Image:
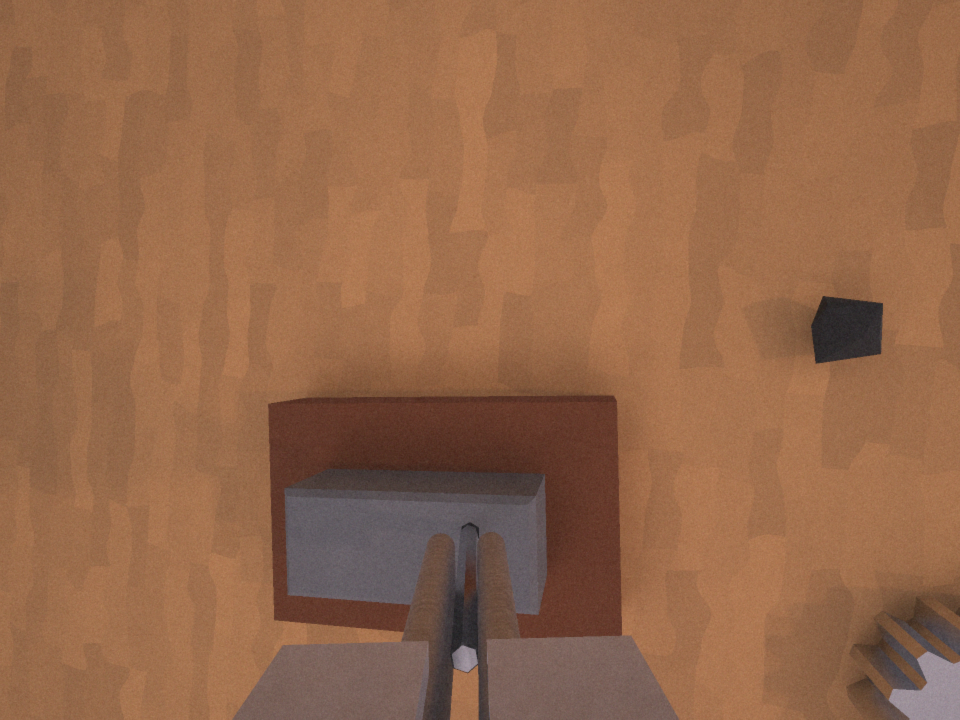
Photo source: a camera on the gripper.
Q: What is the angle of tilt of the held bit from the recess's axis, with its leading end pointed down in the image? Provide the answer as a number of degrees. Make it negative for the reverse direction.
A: 1

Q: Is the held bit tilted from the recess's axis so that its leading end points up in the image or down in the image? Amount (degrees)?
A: down, 1°

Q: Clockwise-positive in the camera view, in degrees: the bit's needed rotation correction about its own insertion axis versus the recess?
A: 9°

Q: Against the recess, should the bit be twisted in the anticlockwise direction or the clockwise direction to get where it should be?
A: clockwise
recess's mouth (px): (470, 532)

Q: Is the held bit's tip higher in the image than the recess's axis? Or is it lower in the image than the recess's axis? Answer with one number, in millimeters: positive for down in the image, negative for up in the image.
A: 0.1
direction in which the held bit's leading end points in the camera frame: [-0.01, 0.01, 1.00]

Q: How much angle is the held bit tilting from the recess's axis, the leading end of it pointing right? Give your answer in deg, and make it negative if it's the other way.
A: -13

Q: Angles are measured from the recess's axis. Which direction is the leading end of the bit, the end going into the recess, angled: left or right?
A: left
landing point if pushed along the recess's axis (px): (469, 532)

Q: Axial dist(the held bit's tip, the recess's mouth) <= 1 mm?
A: yes
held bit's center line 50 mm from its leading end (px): (465, 631)
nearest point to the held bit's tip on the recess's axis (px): (469, 533)
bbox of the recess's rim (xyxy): [461, 522, 479, 542]
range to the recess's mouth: 14.5 cm
